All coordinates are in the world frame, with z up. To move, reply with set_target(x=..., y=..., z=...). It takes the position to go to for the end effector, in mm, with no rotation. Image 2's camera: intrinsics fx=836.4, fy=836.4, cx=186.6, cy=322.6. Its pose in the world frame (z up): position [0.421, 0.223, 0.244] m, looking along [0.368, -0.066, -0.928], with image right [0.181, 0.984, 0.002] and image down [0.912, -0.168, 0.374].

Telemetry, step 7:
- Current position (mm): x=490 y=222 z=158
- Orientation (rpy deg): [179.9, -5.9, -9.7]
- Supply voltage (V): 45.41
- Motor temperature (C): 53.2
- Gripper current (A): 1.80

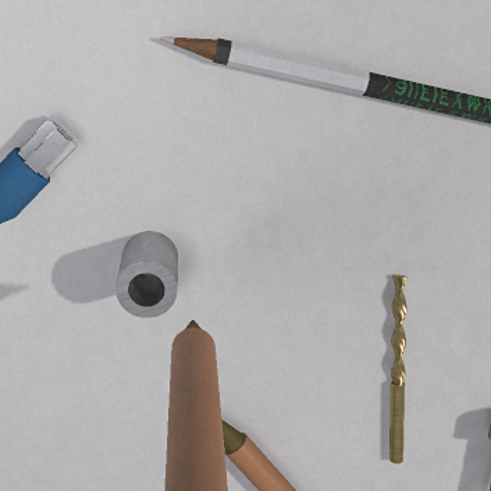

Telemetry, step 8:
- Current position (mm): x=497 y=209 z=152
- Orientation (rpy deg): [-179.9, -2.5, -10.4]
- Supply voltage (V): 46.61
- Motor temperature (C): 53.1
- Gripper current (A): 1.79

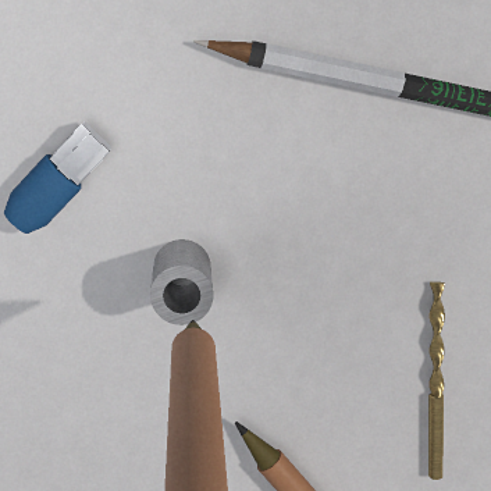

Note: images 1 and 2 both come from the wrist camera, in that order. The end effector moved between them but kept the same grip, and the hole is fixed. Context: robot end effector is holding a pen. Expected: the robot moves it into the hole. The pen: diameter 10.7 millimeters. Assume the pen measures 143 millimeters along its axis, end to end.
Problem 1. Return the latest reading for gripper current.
1.79 A

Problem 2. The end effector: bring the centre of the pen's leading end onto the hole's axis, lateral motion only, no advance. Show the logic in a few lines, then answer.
Now at x=497 y=209 z=152
Move by x=3 y=-4 z=0
x: 497 + 3 = 500
y: 209 - 4 = 205
z: 152 + 0 = 152
Answer: set_target(x=500, y=205, z=152)
